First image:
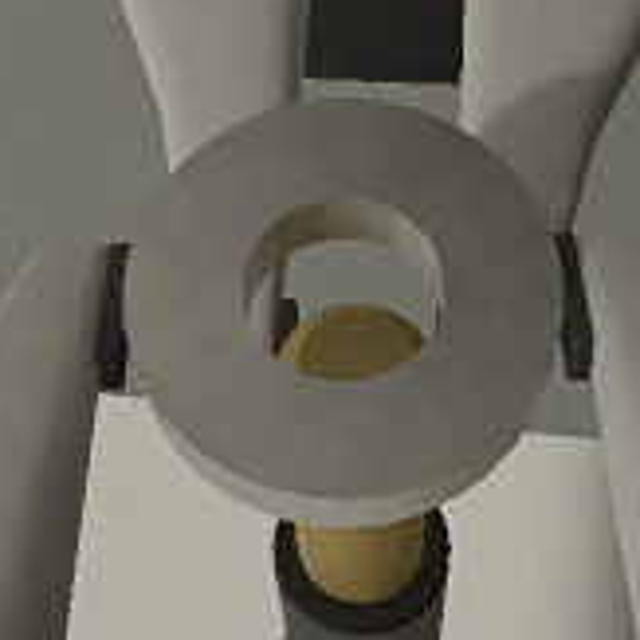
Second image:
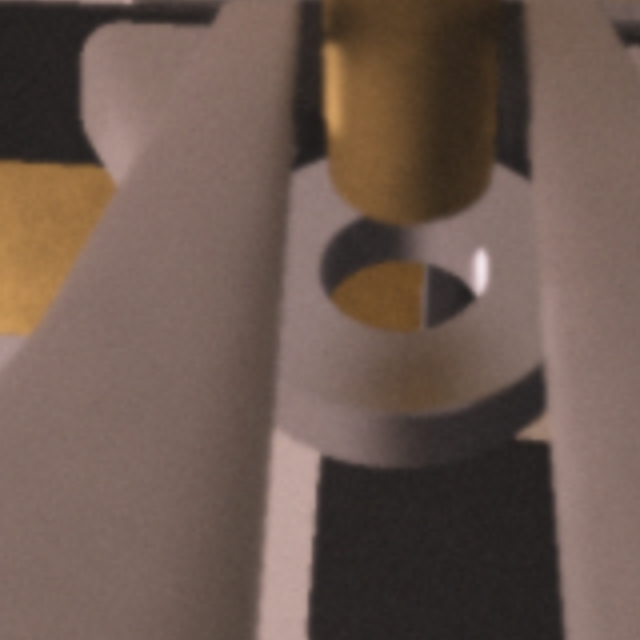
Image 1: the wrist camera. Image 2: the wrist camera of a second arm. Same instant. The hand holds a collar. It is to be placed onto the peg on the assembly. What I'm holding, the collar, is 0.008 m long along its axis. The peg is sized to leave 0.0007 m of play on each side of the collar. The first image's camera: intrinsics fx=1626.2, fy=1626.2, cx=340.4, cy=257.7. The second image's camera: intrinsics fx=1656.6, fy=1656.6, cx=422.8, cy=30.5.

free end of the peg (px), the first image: (355, 366)
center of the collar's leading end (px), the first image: (343, 325)
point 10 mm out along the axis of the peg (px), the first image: (354, 319)
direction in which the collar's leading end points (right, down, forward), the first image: [0.01, 0.43, 0.90]
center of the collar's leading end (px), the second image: (402, 267)
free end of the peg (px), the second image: (410, 184)
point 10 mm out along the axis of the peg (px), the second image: (410, 261)
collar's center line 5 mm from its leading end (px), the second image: (403, 301)
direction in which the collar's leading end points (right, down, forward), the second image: [0.00, -0.78, -0.63]
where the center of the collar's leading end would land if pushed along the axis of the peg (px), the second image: (403, 171)
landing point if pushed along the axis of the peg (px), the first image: (346, 383)

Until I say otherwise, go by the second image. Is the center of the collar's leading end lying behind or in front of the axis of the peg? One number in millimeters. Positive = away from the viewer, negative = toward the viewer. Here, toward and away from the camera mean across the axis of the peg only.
2

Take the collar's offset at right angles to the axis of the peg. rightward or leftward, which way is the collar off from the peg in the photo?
leftward

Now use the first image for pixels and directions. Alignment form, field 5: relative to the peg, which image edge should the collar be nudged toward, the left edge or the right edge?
Right edge

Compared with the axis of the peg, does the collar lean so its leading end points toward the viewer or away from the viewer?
away
